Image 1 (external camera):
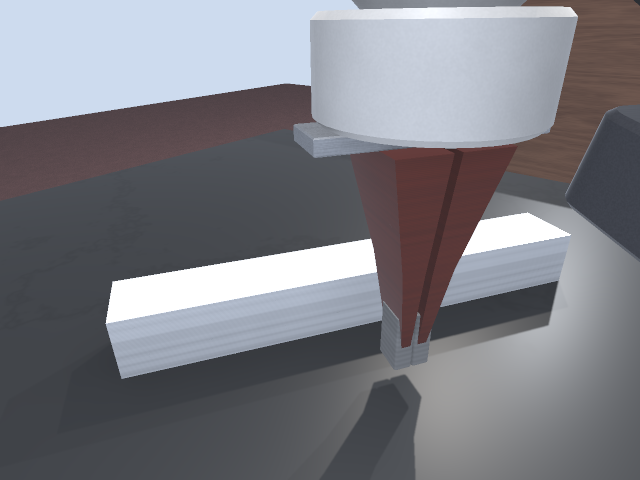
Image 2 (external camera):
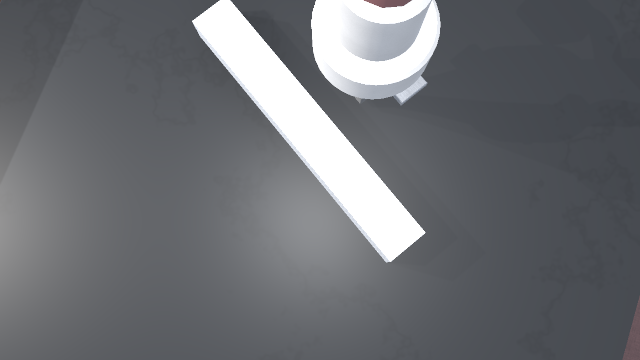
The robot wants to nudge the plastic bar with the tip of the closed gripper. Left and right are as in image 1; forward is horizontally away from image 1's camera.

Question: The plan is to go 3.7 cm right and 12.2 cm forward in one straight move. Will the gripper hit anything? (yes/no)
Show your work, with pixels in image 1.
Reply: Path of the gripper's tip: (403, 355) to (427, 234)
Height above the table: 1.1 cm to 1.1 cm
After 3.7 cm, a finger hits the plastic bar at (393, 268).
Answer: yes
